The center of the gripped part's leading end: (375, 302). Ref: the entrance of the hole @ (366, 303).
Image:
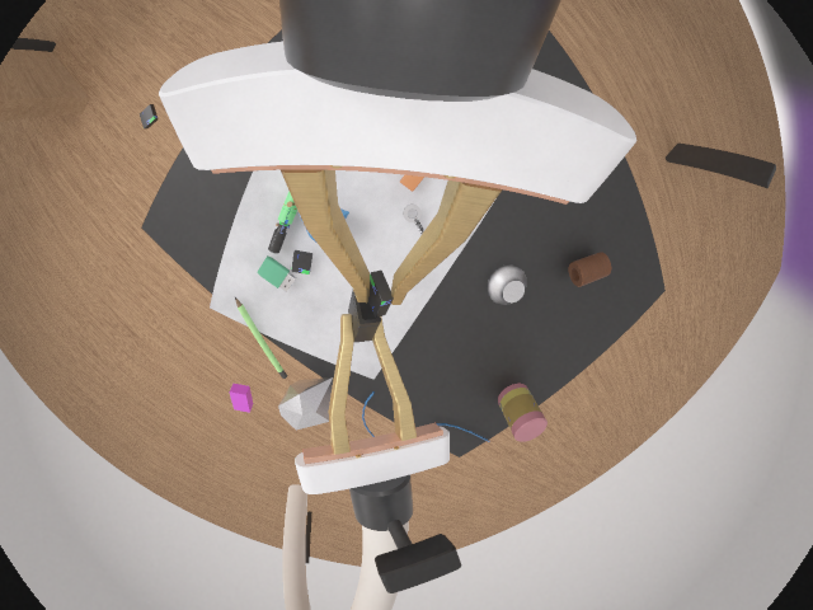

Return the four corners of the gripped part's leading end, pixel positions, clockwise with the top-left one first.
(364, 291), (375, 288), (386, 315), (375, 318)
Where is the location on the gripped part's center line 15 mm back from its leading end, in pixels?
(379, 292)
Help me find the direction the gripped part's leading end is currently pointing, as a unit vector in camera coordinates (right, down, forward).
[-0.27, 0.45, 0.85]
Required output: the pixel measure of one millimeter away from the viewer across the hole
1.3
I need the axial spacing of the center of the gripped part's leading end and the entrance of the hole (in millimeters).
0
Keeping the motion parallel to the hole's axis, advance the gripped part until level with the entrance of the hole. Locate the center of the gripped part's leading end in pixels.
(375, 303)
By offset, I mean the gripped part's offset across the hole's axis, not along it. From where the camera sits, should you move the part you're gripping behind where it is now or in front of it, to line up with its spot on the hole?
In front
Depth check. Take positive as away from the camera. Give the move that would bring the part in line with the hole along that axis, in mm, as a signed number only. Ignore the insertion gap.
-3
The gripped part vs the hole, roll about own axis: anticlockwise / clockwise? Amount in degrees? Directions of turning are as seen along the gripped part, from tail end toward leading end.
10.1° anticlockwise
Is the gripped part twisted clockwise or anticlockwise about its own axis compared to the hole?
Anticlockwise
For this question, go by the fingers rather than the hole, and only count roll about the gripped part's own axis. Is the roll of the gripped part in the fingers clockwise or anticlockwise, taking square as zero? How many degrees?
25.0° anticlockwise
